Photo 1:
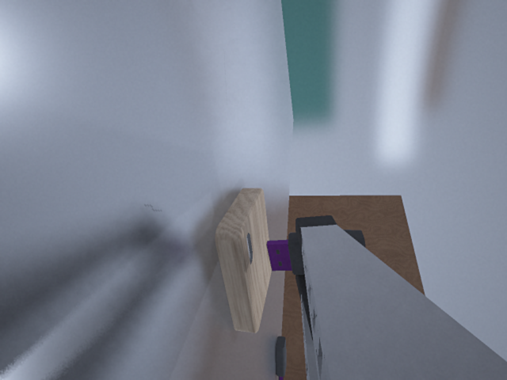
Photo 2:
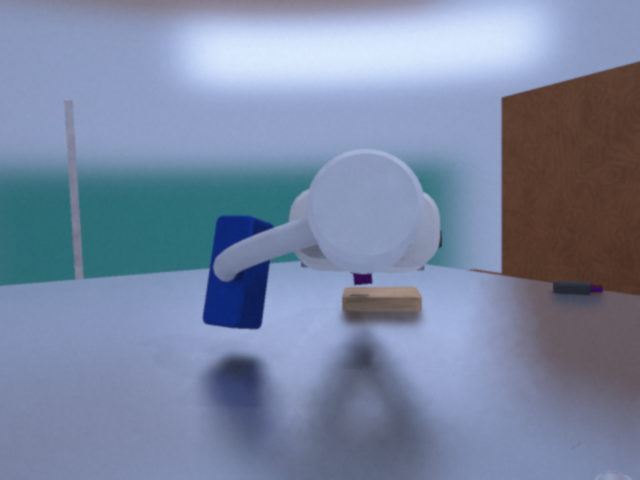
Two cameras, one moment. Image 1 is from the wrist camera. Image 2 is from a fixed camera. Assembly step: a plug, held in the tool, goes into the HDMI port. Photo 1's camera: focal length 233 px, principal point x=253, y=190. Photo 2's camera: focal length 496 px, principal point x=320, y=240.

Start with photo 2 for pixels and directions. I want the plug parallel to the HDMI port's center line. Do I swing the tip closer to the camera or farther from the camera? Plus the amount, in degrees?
3° farther
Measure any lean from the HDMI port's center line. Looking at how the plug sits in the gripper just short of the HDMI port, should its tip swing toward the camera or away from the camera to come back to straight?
Its tip should swing 3° away from the camera.
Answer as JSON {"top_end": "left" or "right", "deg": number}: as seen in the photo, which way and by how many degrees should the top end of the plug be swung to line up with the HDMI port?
{"top_end": "right", "deg": 4}
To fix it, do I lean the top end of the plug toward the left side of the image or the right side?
Right side
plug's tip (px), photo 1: x=269, y=254
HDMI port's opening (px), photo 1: x=250, y=247
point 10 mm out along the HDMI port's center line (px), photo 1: x=273, y=249
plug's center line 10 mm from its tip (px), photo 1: x=293, y=253
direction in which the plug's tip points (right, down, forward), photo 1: [-0.97, 0.10, 0.24]
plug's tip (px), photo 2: x=363, y=284
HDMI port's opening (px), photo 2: x=359, y=295
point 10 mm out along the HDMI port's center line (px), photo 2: x=359, y=282
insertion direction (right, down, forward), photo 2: [0.03, 1.00, 0.07]
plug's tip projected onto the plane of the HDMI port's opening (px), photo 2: x=363, y=295
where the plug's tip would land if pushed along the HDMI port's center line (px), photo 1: x=250, y=253
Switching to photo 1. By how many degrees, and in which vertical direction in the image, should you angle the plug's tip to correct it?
5° up
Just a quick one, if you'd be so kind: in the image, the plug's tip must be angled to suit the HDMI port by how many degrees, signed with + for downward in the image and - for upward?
-5°
